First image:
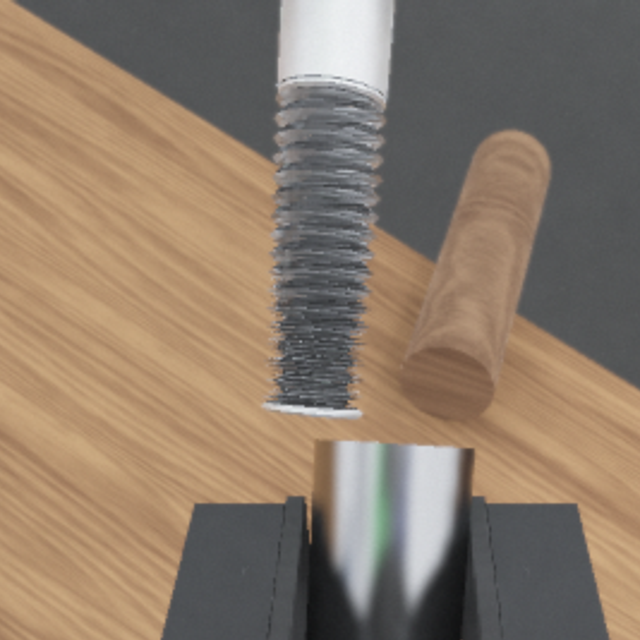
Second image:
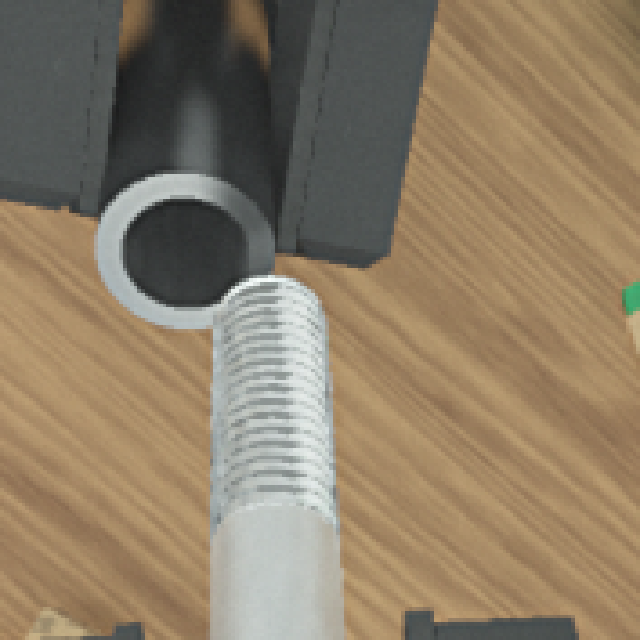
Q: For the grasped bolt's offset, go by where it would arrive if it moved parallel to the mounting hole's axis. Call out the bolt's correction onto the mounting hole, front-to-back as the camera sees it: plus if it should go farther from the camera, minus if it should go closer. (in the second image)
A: -5.9 mm
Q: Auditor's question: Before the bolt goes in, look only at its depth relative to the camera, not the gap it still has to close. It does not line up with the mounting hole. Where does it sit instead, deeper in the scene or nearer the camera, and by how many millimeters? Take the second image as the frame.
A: Deeper in the scene, 5.9 mm
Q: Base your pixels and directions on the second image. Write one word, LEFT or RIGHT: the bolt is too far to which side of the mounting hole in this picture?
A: RIGHT
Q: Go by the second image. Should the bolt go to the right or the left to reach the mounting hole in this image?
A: The left
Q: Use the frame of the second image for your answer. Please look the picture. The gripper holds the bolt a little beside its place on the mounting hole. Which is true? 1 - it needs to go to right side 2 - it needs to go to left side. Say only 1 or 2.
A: 2
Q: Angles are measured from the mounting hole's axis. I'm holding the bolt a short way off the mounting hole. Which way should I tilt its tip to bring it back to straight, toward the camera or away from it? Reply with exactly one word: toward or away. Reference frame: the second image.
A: toward
